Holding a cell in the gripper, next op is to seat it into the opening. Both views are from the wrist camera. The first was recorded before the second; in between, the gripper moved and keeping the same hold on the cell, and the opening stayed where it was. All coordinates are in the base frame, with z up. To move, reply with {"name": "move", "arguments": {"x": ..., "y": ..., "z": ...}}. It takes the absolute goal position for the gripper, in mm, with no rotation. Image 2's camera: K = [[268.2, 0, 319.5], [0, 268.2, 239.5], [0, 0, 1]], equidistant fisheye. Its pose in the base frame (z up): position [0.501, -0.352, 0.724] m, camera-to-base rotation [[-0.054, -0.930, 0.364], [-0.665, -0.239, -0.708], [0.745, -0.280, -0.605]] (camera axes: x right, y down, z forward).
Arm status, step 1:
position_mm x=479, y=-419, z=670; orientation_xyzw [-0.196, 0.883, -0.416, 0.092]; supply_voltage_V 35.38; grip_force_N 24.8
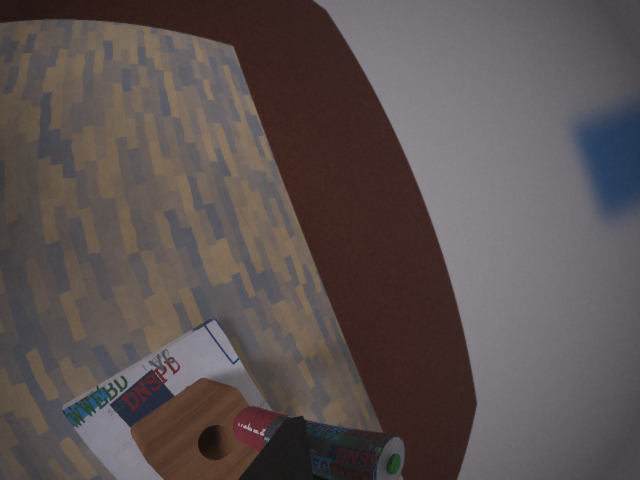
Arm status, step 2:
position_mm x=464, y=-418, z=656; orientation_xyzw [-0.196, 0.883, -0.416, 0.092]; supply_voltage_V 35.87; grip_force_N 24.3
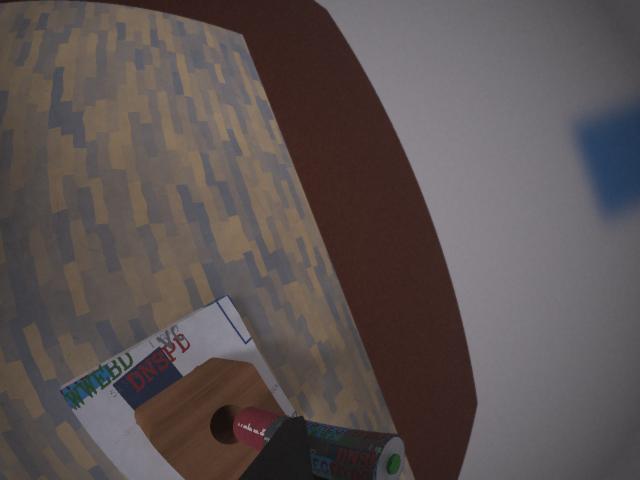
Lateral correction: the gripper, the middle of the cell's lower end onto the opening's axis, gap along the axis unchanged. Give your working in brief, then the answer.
Now at x=464, y=-418, z=656
Move by x=-3, y=3, z=0
x: 464 - 3 = 461
y: -418 + 3 = -415
z: 656 + 0 = 656
So: {"name": "move", "arguments": {"x": 461, "y": -415, "z": 656}}
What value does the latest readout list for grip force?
24.3 N
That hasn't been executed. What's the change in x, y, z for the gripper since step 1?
x=-15, y=1, z=-14
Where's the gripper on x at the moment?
464
